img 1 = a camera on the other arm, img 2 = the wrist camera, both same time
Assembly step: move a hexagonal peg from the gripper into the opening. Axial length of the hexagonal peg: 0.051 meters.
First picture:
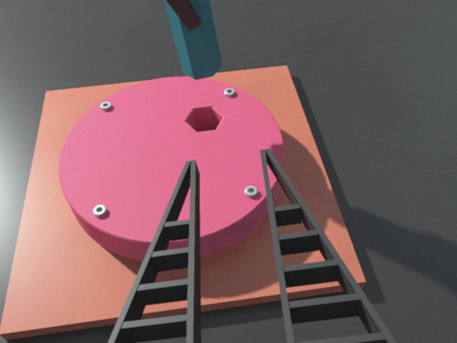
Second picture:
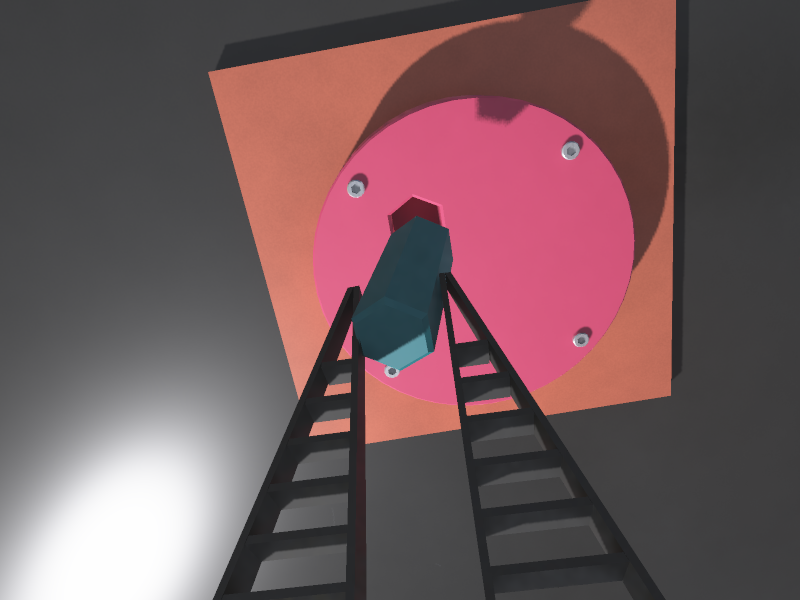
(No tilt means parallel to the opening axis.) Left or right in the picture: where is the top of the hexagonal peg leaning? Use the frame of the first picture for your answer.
Left

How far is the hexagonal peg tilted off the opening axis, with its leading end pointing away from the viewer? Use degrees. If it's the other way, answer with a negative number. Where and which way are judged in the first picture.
-12

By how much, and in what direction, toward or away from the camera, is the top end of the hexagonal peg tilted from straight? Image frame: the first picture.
12° away from the camera
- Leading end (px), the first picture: (203, 71)
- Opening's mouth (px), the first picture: (204, 118)
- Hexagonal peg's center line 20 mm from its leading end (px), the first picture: (194, 34)
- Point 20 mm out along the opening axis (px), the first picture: (202, 91)
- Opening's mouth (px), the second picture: (417, 225)
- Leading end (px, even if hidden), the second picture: (422, 245)
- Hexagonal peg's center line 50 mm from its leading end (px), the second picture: (392, 335)
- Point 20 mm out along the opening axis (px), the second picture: (420, 239)
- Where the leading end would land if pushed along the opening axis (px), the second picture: (417, 221)
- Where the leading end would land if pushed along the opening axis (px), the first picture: (207, 118)

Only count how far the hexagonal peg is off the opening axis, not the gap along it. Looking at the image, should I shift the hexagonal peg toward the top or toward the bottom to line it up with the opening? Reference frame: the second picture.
Shift it toward the bottom of the image.

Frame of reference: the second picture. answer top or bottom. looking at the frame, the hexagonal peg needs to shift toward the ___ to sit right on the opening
bottom
